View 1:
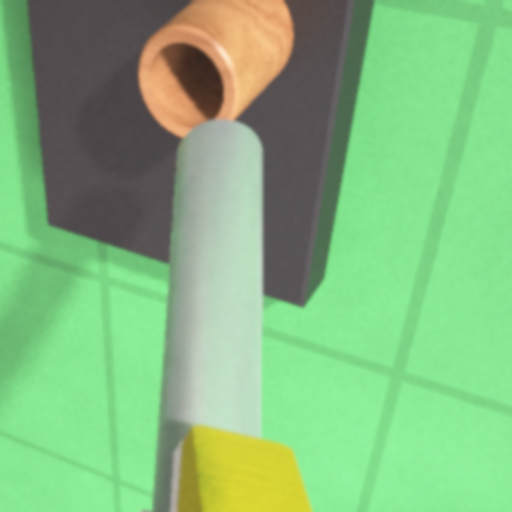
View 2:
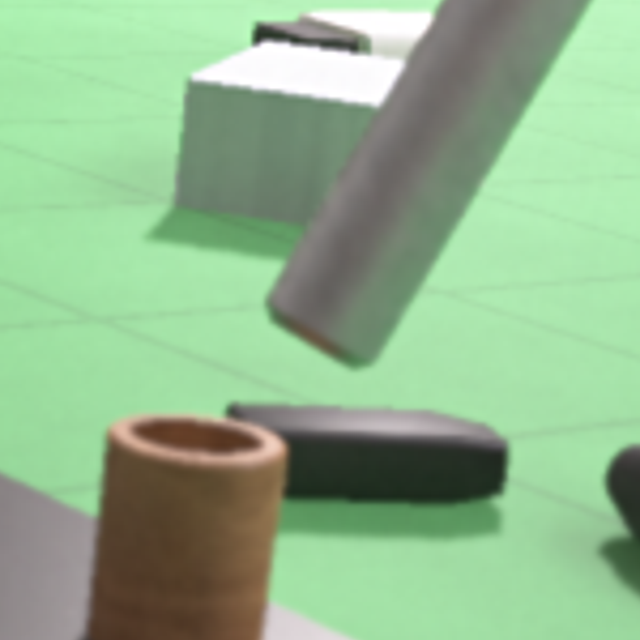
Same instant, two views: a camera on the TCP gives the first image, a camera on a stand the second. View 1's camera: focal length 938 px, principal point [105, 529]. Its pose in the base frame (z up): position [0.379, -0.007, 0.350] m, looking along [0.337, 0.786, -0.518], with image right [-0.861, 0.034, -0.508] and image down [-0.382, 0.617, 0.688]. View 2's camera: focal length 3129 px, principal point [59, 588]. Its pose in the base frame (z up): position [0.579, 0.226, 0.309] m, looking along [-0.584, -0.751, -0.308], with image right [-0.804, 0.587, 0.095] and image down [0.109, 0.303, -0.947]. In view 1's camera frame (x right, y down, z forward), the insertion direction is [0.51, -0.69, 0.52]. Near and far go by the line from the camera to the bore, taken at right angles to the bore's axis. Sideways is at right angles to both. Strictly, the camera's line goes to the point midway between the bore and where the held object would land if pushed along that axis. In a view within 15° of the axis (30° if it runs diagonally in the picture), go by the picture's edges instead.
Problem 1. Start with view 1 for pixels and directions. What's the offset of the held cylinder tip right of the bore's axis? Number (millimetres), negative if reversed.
+8

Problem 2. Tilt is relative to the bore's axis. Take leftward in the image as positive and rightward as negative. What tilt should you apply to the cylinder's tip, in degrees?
-24.4°

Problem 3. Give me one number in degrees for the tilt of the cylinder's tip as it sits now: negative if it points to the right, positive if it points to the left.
+24.4°
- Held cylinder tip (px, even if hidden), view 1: [219, 149]
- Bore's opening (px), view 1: [186, 86]
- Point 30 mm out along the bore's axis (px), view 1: [54, 212]
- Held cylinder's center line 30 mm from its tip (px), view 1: [212, 344]
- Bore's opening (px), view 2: [196, 436]
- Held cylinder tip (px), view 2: [311, 346]
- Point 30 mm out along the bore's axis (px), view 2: [241, 41]
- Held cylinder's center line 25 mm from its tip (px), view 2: [481, 58]
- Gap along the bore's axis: 7 mm
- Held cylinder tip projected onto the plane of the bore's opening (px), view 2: [299, 436]
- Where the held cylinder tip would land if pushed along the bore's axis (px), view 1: [246, 121]
